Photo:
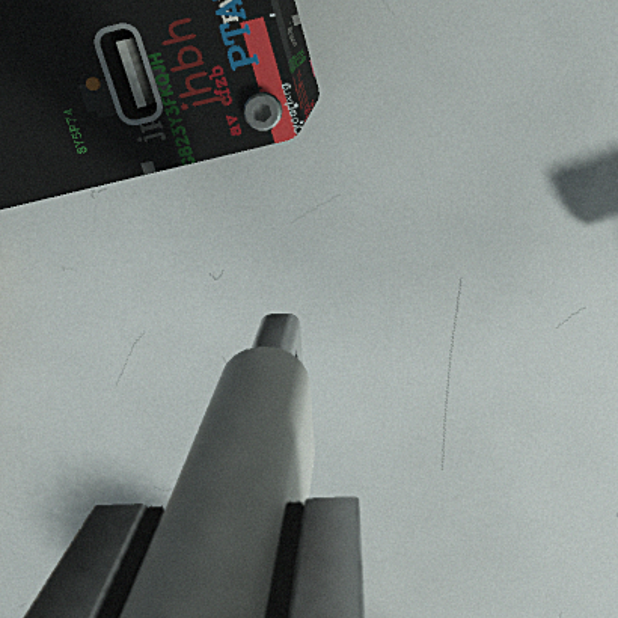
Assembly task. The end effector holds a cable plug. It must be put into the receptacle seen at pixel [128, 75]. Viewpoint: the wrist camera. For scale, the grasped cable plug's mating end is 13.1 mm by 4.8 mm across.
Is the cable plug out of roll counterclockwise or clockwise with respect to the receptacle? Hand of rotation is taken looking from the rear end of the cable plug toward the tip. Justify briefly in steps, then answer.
Across its tip, its midline runs from (264, 361) to (303, 360)
Matched to the receptacle, that would run from (264, 365) to (302, 356)
So it's rolled about 12° clockwise
Answer: Clockwise
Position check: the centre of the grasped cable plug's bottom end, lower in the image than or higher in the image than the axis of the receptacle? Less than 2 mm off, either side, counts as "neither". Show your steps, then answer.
Tip at (283, 360), receptacle at (128, 75)
Gap along the axis ≈ 20.0 mm
Pushed straight in, it lands at (306, 273)
Its miss has a component of 199.2 px toward the bottom of the picture
Scale that way ≈ 6.14 px/mm
Offset = 199.2 / 6.14 = 32.4 mm
Answer: Lower
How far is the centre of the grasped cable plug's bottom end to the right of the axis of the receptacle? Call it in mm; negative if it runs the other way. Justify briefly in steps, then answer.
Tip at (283, 360), receptacle at (128, 75)
Gap along the axis ≈ 20.0 mm
Pushed straight in, it lands at (306, 273)
Its miss has a component of 166.9 px right
Scale that way ≈ 6.42 px/mm
Offset = 166.9 / 6.42 = 26.0 mm
Answer: +26.0
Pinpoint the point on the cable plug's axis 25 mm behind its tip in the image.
(223, 591)
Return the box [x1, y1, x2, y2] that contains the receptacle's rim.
[96, 26, 160, 122]
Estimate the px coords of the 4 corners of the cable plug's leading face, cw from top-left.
(260, 312), (299, 311), (306, 407), (267, 408)
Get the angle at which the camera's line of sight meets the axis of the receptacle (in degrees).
27°
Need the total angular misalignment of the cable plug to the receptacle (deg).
0°
